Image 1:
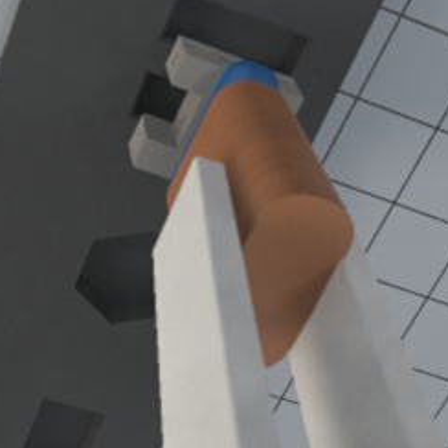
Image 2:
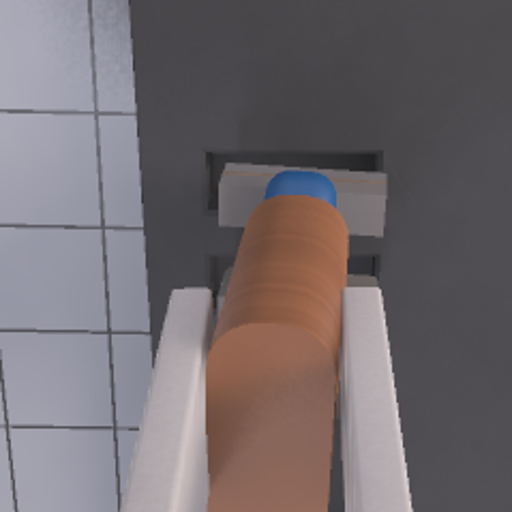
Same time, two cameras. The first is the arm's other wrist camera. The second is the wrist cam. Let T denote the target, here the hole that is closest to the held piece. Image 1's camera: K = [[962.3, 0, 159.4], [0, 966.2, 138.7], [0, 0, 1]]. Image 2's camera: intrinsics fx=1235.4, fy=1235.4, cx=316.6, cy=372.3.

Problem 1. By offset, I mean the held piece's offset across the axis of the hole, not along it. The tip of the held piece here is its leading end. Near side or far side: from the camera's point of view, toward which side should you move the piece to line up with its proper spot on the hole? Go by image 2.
Far side

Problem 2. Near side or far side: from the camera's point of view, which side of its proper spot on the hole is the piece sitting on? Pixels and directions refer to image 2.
Near side

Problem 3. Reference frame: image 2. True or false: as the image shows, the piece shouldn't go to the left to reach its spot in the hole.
False

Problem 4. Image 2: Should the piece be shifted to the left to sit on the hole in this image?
Yes

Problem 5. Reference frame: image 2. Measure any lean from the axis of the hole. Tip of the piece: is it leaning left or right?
Right.

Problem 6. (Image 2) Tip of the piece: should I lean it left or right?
Left.

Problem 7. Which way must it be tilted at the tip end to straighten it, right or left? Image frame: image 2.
left

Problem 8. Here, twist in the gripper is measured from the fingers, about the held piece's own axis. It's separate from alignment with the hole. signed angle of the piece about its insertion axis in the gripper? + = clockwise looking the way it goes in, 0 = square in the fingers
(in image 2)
+3°

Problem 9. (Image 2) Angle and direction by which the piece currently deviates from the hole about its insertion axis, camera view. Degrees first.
2° clockwise

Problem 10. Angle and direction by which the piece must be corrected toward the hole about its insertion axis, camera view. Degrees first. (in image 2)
2° counterclockwise
